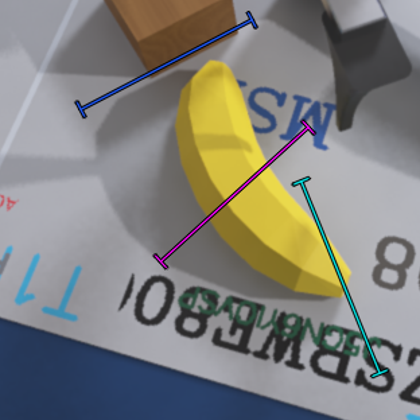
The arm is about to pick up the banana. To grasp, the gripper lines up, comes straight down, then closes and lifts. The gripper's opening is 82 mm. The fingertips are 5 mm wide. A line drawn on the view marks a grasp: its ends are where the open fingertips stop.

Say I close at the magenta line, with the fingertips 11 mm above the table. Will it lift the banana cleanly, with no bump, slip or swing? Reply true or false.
true
